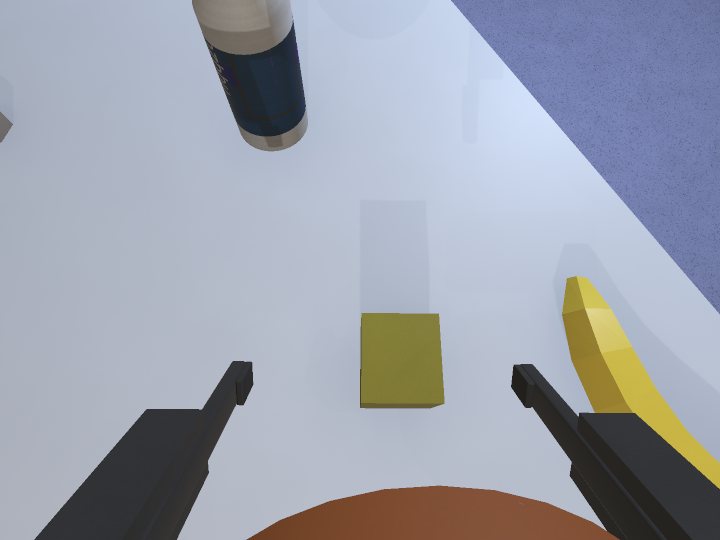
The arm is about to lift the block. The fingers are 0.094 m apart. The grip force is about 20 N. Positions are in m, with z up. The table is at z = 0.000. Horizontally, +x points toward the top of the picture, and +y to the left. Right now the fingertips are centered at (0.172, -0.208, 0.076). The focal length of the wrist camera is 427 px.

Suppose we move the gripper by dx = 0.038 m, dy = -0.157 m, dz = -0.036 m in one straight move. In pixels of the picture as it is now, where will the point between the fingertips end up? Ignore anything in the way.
(705, 303)

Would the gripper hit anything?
No.
